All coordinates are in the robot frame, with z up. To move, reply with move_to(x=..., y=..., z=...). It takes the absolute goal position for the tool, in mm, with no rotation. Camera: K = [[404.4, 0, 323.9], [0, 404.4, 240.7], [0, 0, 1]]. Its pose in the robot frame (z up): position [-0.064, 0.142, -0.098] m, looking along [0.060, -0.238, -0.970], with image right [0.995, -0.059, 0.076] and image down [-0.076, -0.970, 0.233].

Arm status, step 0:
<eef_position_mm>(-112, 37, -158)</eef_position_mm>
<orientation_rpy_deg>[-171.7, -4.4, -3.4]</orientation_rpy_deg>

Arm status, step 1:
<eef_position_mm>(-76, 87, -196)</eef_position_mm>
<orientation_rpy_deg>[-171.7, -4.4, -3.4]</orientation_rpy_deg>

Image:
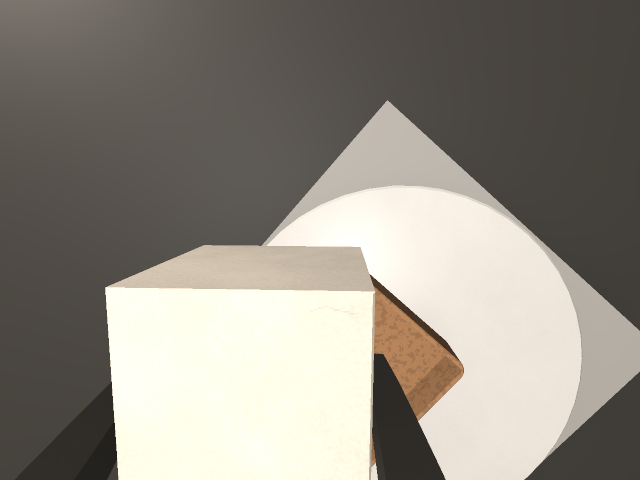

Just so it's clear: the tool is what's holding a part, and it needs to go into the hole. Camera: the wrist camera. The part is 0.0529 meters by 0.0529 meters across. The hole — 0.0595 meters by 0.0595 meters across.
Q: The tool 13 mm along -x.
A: move_to(x=-89, y=87, z=-196)
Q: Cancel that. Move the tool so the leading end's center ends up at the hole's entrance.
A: move_to(x=-53, y=60, z=-201)
